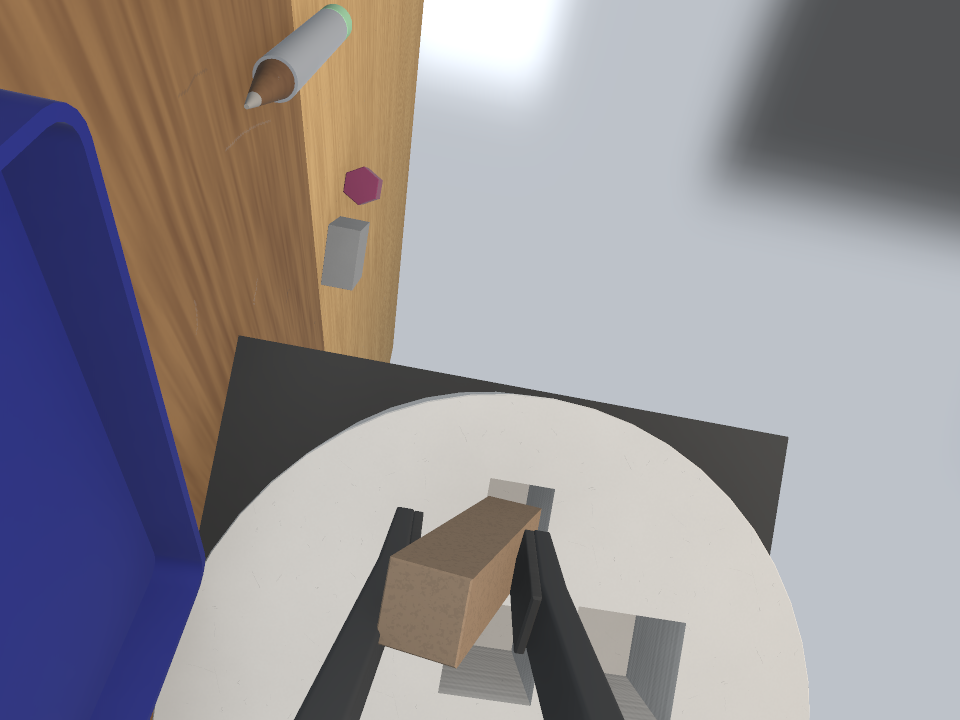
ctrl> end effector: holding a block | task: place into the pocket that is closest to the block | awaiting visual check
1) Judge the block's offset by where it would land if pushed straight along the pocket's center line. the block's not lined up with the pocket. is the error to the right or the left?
to the left
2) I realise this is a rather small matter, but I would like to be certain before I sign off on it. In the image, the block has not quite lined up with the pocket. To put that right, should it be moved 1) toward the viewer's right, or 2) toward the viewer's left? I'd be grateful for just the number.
1
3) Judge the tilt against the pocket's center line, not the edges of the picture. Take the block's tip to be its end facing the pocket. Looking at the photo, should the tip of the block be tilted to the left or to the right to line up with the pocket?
To the left.
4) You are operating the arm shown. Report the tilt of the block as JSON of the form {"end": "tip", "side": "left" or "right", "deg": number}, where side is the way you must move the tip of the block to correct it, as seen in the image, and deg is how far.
{"end": "tip", "side": "left", "deg": 20}
